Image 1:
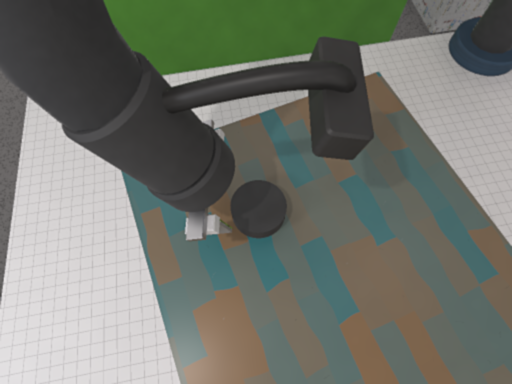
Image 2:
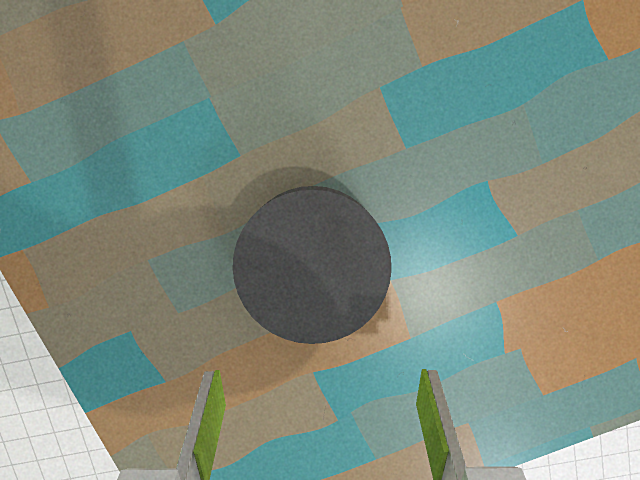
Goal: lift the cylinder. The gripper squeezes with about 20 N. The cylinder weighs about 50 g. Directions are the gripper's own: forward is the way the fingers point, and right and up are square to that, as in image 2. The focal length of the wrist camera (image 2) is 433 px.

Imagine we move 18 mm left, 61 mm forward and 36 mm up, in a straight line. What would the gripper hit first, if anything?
The cylinder

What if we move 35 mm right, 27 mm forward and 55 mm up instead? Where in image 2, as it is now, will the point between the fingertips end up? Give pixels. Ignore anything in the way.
(433, 192)

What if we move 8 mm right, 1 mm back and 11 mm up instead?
(345, 365)

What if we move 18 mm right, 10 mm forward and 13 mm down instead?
(370, 388)

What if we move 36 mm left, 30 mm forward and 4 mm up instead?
(224, 316)
